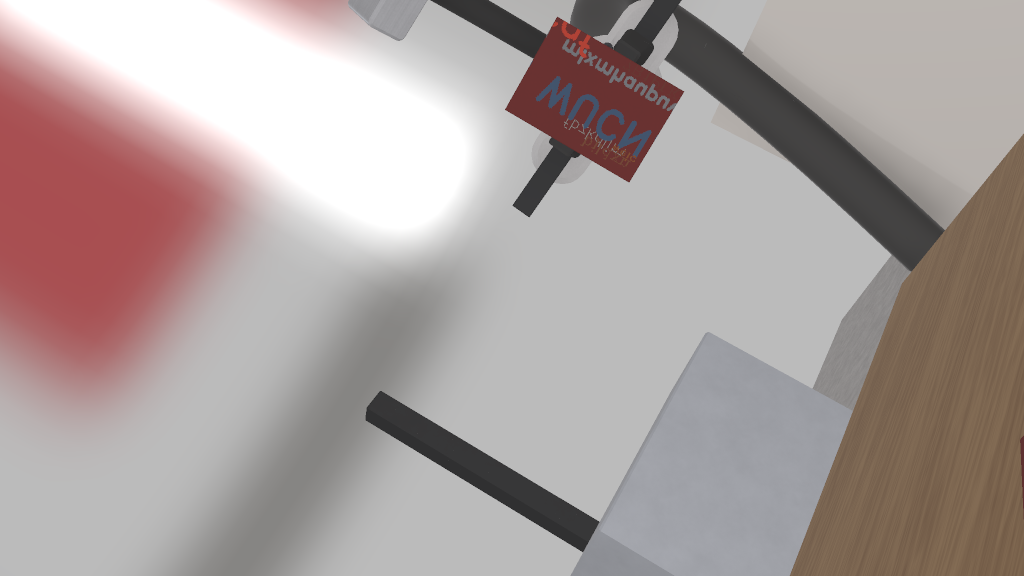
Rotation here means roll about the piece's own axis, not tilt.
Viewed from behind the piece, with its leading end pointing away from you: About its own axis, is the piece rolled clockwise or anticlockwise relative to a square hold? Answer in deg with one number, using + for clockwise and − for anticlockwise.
5
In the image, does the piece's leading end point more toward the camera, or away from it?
Toward
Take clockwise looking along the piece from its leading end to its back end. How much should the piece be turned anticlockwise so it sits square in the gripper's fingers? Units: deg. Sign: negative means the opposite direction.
-5
